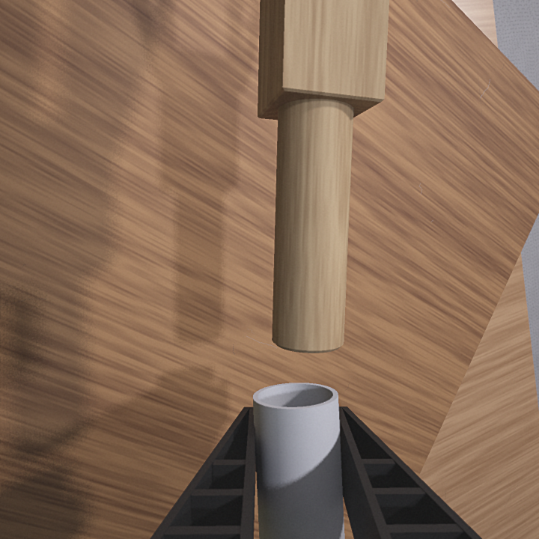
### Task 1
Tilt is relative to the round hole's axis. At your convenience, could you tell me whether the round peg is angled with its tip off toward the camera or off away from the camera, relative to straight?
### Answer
Away
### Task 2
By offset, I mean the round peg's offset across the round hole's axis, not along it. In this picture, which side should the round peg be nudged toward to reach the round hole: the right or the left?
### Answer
It should be nudged toward the left.
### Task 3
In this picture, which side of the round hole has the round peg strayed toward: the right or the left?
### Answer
It has strayed toward the right.
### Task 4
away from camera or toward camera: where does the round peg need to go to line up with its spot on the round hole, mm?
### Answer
toward camera, 3.8 mm
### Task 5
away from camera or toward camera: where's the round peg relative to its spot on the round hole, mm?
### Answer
away from camera, 3.8 mm
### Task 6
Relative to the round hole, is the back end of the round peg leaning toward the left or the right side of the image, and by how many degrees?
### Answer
Toward the right side, 4.4 degrees
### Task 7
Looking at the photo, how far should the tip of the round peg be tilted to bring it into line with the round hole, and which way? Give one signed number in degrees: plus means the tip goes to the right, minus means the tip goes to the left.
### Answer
4.4°
